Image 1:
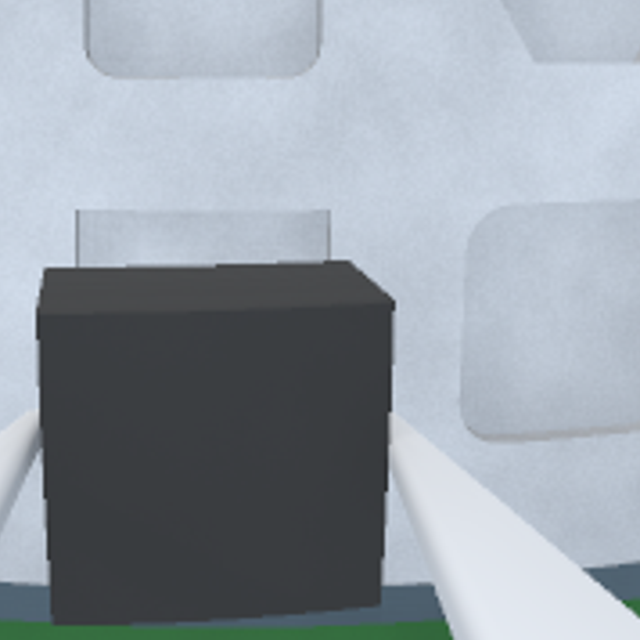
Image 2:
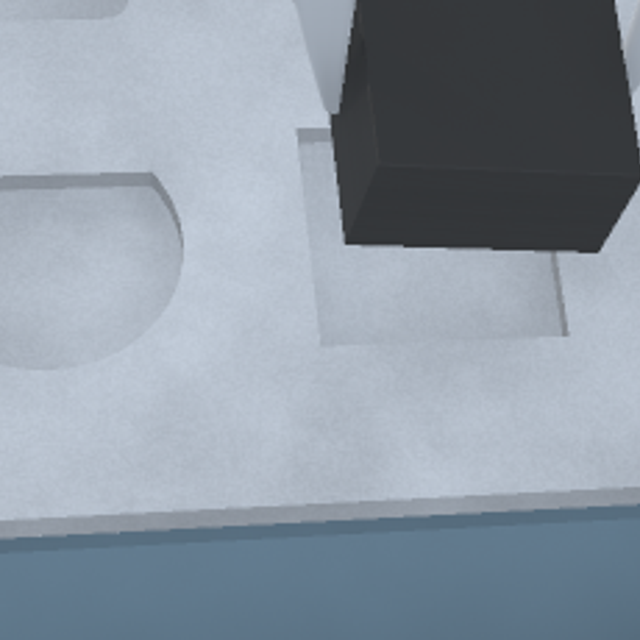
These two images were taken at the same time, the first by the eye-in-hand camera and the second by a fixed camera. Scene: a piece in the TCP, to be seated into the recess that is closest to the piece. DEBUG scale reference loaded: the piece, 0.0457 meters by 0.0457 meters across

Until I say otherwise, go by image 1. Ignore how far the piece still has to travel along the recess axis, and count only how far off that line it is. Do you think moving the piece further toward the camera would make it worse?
No
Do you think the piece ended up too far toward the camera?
No
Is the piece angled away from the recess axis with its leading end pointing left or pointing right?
left
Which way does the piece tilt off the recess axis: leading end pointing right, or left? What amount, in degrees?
left, 7°
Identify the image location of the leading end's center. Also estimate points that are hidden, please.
(199, 409)
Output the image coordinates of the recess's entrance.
(203, 335)
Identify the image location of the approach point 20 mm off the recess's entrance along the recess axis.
(200, 368)
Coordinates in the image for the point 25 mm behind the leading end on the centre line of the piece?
(219, 474)
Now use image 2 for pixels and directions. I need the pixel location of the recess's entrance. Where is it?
(431, 231)
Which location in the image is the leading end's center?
(457, 136)
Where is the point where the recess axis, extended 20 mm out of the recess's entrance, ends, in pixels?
(445, 173)
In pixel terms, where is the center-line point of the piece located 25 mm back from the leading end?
(495, 52)
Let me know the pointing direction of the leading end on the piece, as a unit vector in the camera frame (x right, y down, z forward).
[-0.26, 0.36, 0.89]
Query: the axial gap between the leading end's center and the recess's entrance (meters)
0.0349 m
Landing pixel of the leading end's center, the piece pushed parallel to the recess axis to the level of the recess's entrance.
(432, 239)
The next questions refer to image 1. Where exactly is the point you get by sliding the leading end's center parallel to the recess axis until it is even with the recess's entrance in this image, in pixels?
(203, 344)
